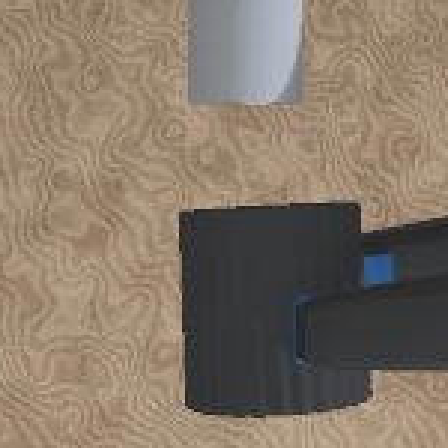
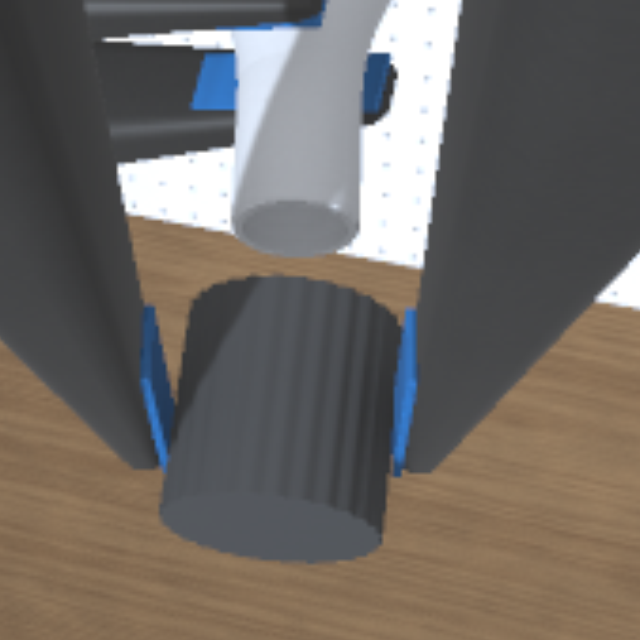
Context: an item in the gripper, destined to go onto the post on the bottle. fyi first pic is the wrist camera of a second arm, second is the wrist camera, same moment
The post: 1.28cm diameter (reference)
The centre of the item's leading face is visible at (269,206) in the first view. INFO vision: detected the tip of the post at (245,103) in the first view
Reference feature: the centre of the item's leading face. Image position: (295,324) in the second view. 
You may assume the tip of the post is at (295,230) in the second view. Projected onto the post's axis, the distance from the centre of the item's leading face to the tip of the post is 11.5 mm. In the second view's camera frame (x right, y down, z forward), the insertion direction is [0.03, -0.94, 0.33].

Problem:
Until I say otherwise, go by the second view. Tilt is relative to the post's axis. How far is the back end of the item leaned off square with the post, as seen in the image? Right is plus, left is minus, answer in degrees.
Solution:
-5°

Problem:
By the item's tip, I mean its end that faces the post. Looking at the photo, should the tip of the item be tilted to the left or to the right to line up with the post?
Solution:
To the left.

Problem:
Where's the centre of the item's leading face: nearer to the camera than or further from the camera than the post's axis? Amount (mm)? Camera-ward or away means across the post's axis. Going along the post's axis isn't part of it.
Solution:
3.1 mm nearer

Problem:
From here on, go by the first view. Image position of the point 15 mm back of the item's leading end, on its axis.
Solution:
(276,345)

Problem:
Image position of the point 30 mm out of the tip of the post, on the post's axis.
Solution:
(244,380)

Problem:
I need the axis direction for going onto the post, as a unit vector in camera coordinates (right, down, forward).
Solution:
[0.00, -0.99, 0.13]

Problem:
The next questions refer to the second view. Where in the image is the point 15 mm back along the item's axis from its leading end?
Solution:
(277,471)

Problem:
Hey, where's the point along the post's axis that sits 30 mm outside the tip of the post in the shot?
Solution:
(284,519)

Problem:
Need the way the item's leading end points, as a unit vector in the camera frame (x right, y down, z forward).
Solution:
[0.11, -0.93, 0.34]

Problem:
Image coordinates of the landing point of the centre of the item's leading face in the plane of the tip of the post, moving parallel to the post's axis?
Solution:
(299,215)

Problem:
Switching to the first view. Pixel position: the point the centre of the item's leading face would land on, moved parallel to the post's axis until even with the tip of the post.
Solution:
(269,103)

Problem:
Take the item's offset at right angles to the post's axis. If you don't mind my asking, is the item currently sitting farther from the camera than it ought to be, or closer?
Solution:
farther

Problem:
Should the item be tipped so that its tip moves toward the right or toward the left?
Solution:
Its tip should move toward the right.

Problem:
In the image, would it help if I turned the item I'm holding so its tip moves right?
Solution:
Yes
